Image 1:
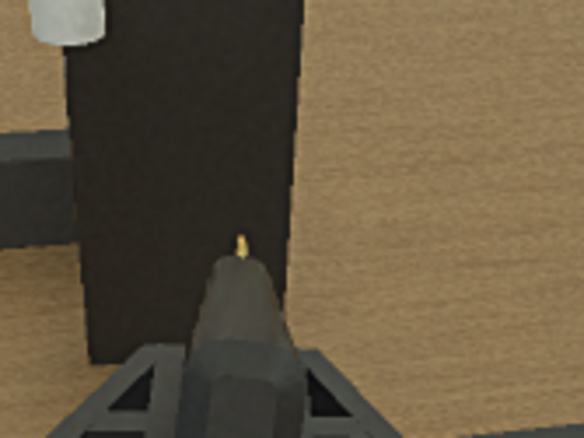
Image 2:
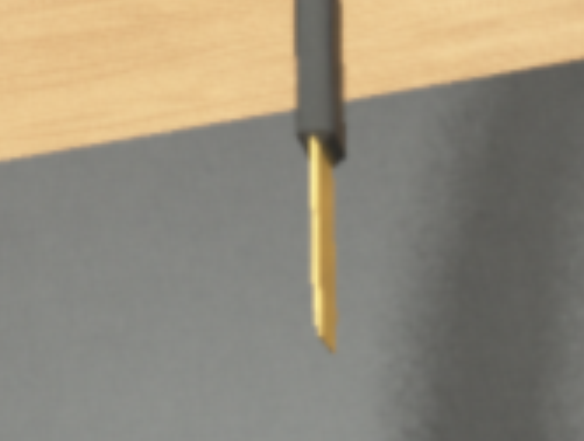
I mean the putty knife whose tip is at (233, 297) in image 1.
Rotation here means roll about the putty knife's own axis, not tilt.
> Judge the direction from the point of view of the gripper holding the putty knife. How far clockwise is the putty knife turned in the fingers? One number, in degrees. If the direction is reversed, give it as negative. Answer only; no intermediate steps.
6
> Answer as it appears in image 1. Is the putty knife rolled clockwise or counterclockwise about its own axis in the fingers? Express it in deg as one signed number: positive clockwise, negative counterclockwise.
6
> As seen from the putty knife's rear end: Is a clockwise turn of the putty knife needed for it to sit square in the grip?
No
